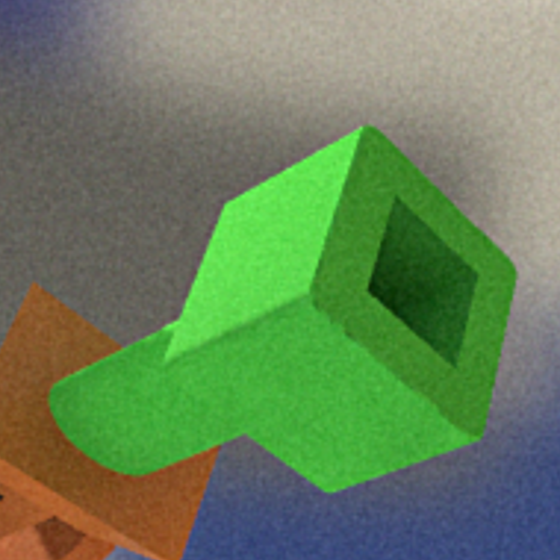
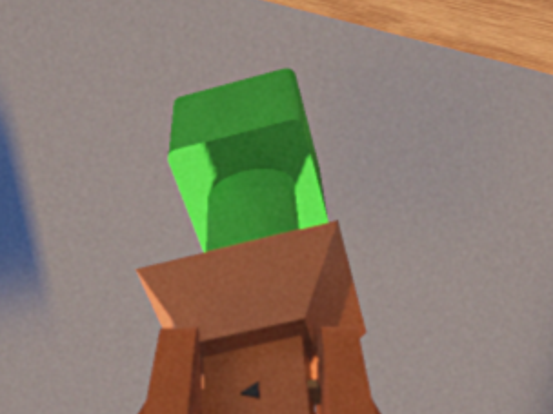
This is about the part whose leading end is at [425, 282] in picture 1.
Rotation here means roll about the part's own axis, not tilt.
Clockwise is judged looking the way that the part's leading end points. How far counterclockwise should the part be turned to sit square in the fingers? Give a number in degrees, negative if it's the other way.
-15
